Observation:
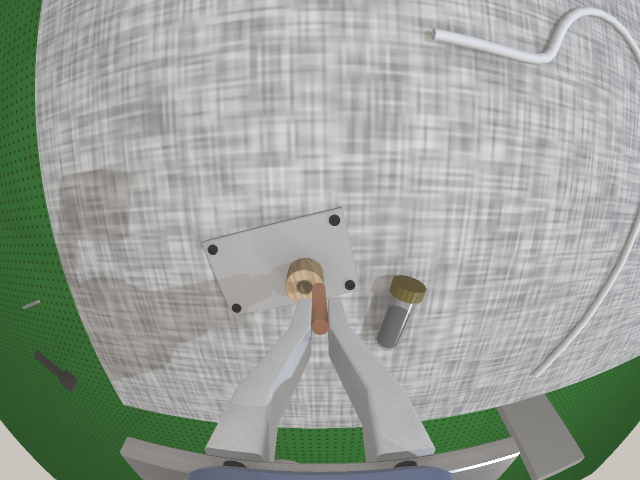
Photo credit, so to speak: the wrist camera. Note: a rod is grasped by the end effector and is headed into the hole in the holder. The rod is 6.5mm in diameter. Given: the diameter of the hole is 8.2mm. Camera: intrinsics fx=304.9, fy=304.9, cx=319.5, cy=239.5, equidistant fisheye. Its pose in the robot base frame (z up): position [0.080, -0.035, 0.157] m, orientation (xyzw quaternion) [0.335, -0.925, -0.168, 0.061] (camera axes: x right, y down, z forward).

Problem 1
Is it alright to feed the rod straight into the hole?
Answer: No. Tilt the rod's rear end 8 degrees away from the camera, pivoting on its tip. Shift the rod 7.3 mm left and 4.8 mm away from the camera. Then guide it straight in.
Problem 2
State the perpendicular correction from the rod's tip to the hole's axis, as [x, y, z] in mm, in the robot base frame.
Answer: [3.0, 8.2, 0.0]
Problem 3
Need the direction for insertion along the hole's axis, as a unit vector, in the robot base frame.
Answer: [0.00, 0.00, -1.00]
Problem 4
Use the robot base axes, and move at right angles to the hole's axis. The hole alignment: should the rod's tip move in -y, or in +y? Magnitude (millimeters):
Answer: 8.2 mm +y
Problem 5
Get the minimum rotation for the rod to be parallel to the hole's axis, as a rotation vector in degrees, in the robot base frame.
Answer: [-7, -4, 0]
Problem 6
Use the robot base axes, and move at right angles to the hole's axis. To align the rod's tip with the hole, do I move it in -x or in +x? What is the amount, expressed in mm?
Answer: 3.0 mm +x
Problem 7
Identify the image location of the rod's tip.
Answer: (318, 288)
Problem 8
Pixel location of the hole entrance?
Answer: (304, 288)
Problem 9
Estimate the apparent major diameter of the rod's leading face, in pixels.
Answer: 13
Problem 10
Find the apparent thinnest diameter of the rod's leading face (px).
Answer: 12
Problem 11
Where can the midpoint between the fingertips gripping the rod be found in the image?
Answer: (320, 313)
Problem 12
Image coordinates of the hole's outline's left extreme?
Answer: (296, 287)
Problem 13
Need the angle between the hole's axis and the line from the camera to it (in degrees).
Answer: 30
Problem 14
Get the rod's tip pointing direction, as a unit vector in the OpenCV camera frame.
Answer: [-0.02, -0.22, 0.98]
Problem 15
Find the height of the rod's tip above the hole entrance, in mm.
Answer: 8.4
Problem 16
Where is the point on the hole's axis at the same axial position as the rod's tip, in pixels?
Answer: (303, 296)
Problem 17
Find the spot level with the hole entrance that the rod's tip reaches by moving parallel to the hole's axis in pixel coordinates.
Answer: (318, 280)
